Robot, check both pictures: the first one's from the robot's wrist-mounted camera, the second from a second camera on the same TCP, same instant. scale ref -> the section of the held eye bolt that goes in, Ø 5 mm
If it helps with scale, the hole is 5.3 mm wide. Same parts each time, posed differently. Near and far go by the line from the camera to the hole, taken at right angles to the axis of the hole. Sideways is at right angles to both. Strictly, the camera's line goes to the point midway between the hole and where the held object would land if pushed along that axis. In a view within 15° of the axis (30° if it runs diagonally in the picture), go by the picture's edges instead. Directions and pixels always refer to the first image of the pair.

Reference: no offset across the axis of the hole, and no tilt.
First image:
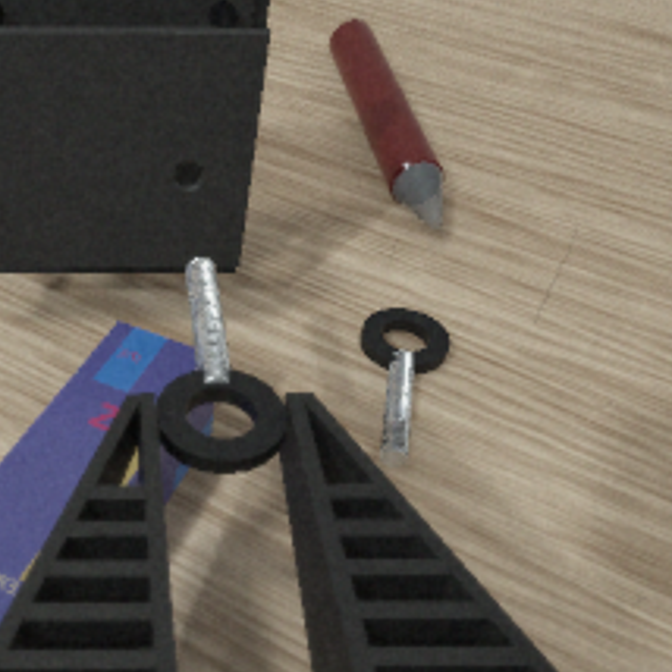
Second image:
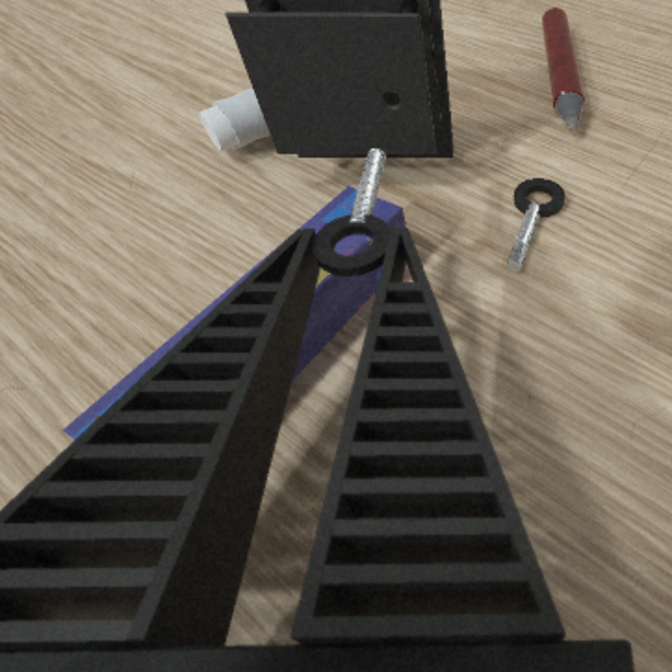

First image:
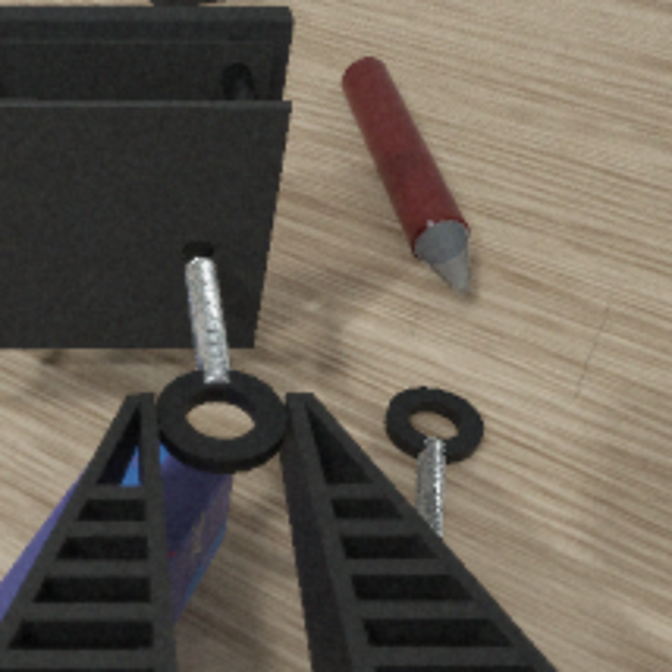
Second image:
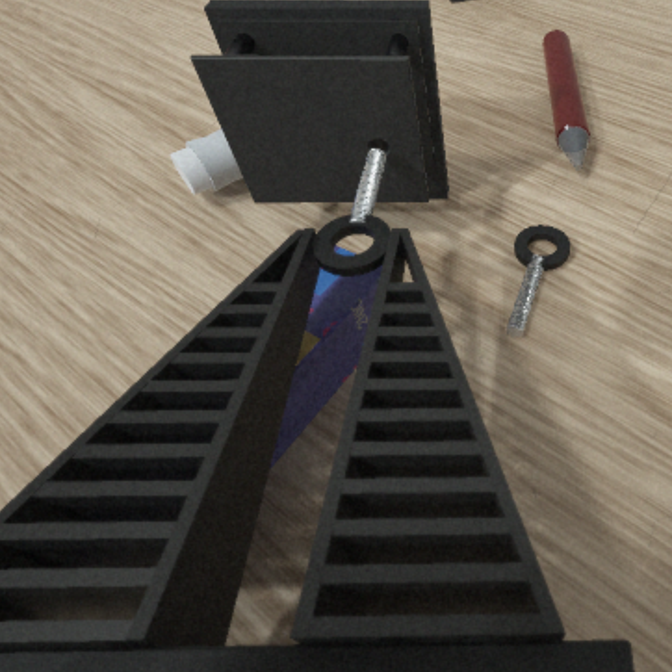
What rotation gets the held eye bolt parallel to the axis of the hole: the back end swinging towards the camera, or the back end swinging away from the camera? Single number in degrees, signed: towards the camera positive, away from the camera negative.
0.0
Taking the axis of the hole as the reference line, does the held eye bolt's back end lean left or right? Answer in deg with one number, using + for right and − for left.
-0.3
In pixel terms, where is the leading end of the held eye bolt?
[200, 269]

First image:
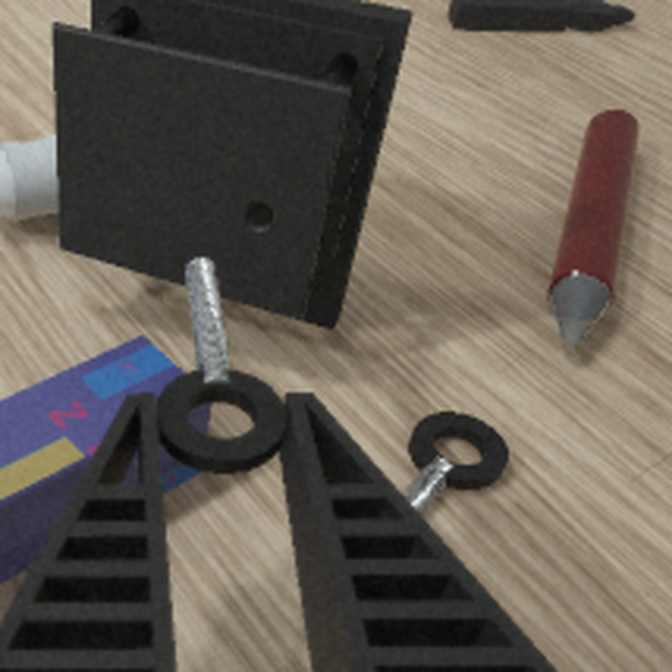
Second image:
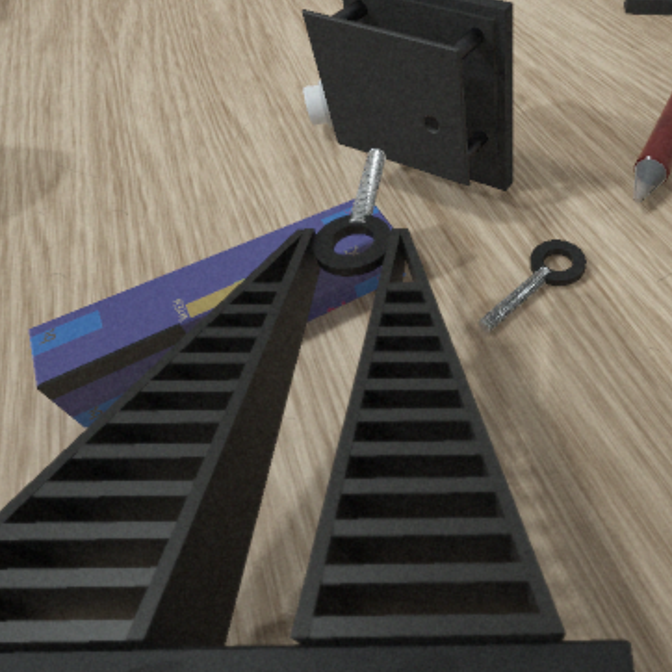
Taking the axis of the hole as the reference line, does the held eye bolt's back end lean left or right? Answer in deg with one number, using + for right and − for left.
24.2
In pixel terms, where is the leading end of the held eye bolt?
[200, 269]

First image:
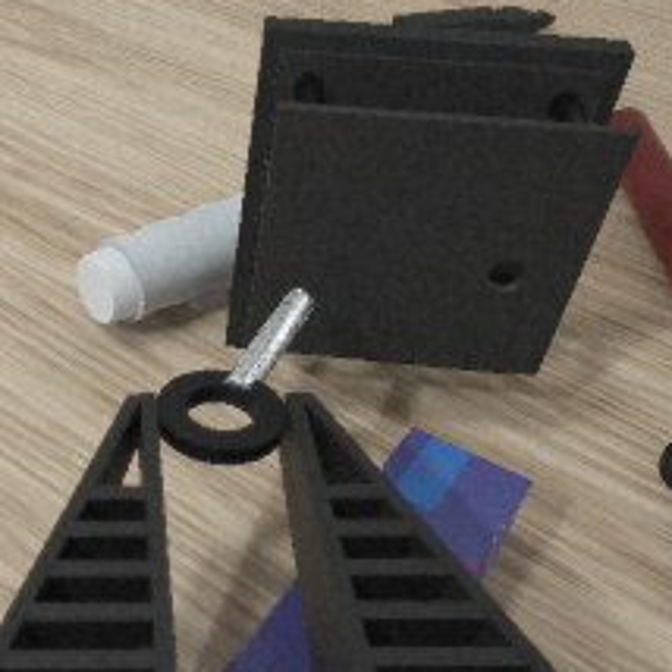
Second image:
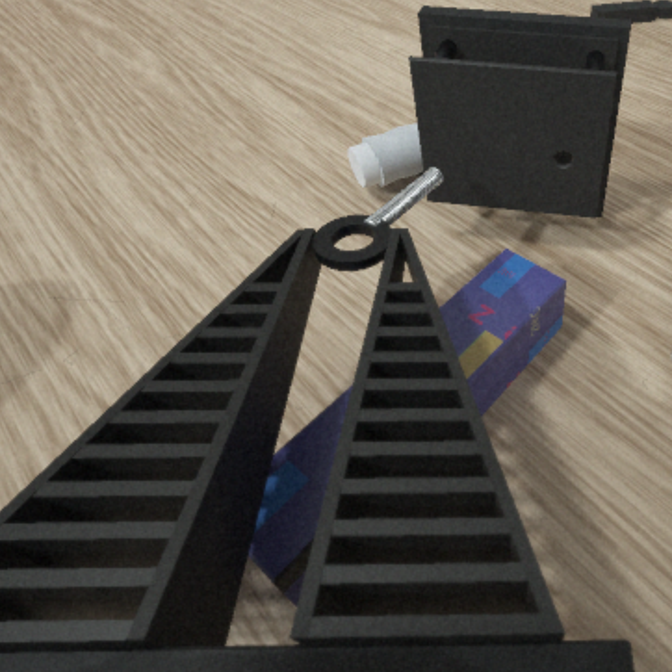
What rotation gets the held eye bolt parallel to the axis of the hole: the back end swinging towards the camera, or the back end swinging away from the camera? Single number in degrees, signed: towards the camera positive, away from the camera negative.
-11.2
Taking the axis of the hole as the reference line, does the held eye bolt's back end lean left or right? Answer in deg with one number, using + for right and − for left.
-16.5
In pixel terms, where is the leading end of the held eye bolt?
[299, 302]
